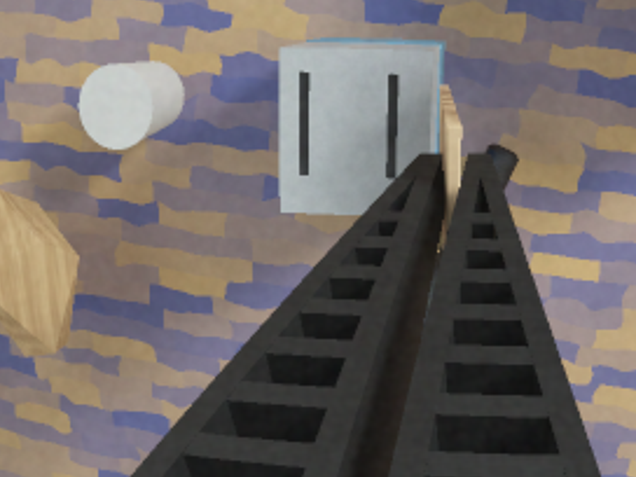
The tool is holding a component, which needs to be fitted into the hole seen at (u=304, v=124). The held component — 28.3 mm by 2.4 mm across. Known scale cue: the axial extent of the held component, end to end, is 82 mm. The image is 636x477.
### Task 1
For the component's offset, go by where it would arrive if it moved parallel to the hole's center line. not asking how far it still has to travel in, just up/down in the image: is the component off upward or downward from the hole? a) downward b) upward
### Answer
a
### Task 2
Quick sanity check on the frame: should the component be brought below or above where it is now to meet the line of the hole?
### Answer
Above
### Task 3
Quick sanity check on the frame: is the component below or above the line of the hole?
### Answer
Below
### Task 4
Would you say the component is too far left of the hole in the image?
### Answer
No
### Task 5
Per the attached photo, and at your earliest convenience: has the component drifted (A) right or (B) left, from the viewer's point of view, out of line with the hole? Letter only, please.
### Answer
A
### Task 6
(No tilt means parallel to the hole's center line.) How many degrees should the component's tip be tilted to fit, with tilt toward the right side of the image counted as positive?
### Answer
3.5°
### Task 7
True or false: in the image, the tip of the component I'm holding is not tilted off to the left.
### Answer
False
